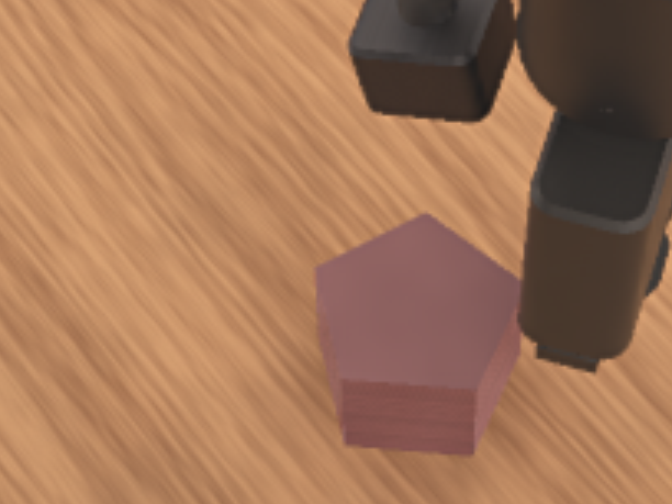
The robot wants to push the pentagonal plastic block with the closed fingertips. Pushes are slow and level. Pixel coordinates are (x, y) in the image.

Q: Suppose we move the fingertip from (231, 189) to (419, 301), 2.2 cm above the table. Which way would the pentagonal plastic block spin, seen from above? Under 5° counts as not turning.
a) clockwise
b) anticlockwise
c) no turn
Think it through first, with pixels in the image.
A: In the image, it goes mostly right.
The center of mass is at (416, 340). Projected to the push's height, it's at (416, 333).
The push's line passes above the center of mass.
Pushing right, above the center of mass, turns it clockwise.
Answer: a
